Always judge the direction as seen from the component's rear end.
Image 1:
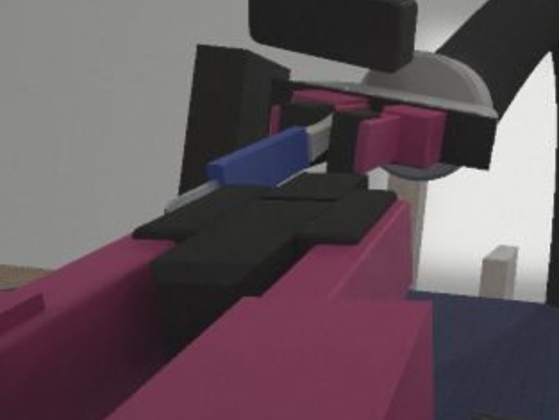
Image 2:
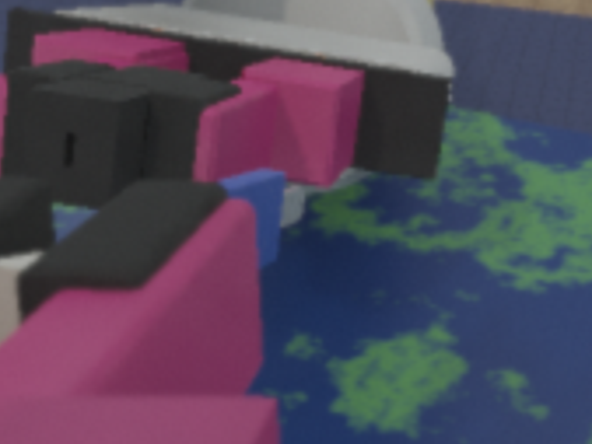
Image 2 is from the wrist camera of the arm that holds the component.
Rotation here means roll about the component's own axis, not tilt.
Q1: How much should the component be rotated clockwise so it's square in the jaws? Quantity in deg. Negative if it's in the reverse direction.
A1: -6.0
